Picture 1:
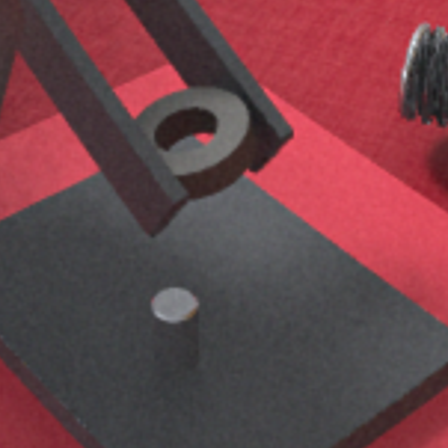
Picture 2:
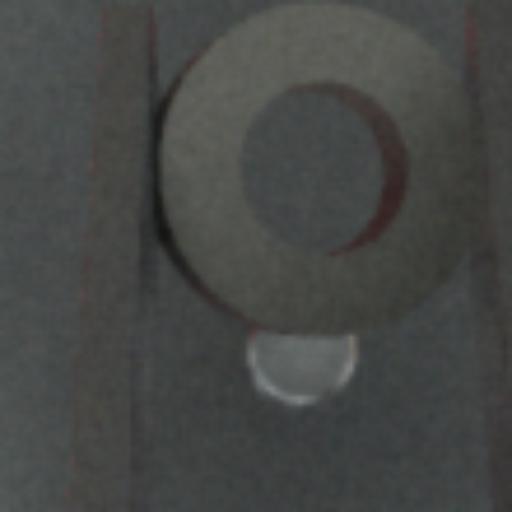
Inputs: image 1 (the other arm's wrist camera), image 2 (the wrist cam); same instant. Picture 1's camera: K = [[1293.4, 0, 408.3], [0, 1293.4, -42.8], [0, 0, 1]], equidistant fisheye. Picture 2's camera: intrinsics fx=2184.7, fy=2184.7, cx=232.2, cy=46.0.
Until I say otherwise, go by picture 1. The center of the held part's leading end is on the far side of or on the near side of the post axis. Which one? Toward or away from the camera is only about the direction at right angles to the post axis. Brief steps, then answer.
Bottom at (195, 156), post at (174, 302)
Gap along the axis ≈ 39.4 mm
Pushed straight on, it lands at (200, 322)
Its miss has a component of 20.5 px to the near side
Scale that way ≈ 3.87 px/mm
Offset = 20.5 / 3.87 = 5.3 mm
Answer: near side

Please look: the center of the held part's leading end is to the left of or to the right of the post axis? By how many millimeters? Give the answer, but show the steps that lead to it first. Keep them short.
Bottom at (195, 156), post at (174, 302)
Gap along the axis ≈ 39.4 mm
Pushed straight on, it lands at (200, 322)
Its miss has a component of 24.9 px right
Scale that way ≈ 5.41 px/mm
Offset = 24.9 / 5.41 = 4.6 mm
Answer: 4.6 mm right

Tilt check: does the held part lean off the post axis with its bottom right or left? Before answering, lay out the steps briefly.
Bottom at (195, 156)
10 mm back along its center line: (179, 111)
If it were straight, that would be at (194, 107)
The difference has a component of 15.4 px left
At about 6.27 px/mm, that's 15.4 / 6.27 = 2.5 mm
Its tail end leans asin(2.5 / 10) = 14° that way, so its bottom points right
Answer: right

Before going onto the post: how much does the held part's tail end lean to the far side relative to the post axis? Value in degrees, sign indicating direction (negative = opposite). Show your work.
Bottom at (195, 156)
10 mm back along its center line: (179, 111)
If it were straight, that would be at (194, 107)
The difference has a component of 2.1 px to the near side
At about 3.79 px/mm, that's 2.1 / 3.79 = 0.6 mm
Its tail end leans asin(0.6 / 10) = 3° that way, so its bottom points to the far side
Answer: -3
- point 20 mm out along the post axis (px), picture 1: (170, 223)
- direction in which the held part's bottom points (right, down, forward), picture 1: [0.15, 0.81, 0.57]
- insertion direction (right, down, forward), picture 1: [-0.08, 0.86, 0.50]
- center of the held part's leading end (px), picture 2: (302, 174)
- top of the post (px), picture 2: (302, 348)
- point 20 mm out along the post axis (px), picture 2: (303, 319)
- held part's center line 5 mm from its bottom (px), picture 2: (321, 169)
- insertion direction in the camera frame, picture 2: [0.03, 0.24, 0.97]
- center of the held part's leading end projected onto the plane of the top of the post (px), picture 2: (301, 262)

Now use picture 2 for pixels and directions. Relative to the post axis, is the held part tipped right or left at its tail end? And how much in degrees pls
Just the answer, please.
13 deg right
